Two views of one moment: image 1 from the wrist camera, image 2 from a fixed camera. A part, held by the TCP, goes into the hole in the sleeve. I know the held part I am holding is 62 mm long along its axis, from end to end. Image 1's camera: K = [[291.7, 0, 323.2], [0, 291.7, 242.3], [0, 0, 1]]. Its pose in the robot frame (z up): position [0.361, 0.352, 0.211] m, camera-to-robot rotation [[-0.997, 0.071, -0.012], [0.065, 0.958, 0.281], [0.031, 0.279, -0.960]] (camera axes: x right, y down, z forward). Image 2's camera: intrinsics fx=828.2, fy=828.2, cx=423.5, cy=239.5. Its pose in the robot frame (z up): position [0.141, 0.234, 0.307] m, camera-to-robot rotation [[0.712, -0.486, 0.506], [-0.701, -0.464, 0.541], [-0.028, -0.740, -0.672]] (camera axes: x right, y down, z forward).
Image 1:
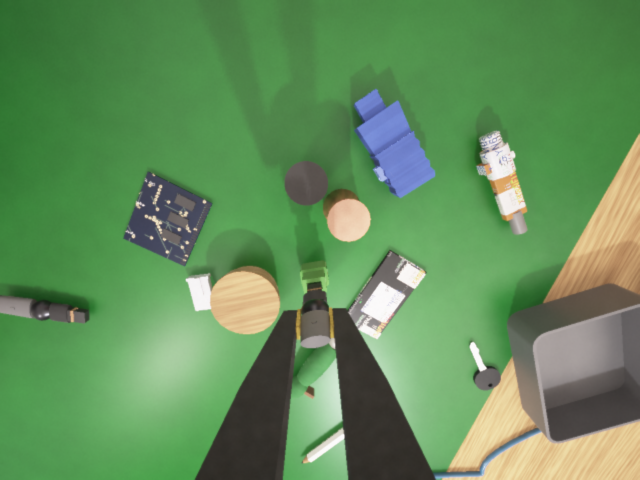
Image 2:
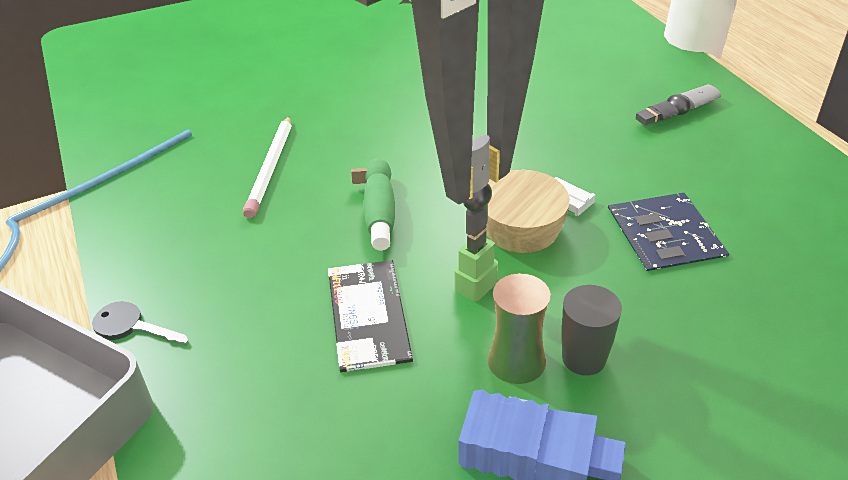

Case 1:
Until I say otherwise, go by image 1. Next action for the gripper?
It's lined up and straight, so slide it straight in.
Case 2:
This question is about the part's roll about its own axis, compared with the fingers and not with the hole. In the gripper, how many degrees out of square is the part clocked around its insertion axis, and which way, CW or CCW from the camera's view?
7° CCW
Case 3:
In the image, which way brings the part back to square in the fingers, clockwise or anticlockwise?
clockwise
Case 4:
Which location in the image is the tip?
[314, 286]
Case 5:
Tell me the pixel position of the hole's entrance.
[314, 286]
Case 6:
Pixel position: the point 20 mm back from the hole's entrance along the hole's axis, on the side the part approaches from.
[314, 299]
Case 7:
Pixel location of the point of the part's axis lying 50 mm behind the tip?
[315, 327]
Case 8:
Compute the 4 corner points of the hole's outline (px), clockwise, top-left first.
[306, 283], [321, 281], [322, 288], [308, 291]
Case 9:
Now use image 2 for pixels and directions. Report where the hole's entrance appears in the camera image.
[476, 246]
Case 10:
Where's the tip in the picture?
[476, 245]
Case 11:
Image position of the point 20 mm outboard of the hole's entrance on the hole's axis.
[477, 216]
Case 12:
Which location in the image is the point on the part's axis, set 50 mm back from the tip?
[477, 164]
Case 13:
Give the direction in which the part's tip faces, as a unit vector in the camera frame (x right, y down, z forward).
[0.03, 0.74, 0.68]
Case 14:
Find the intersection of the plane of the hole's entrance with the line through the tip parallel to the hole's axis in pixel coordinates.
[476, 246]
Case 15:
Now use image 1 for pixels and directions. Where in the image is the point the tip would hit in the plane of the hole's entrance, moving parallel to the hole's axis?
[314, 286]
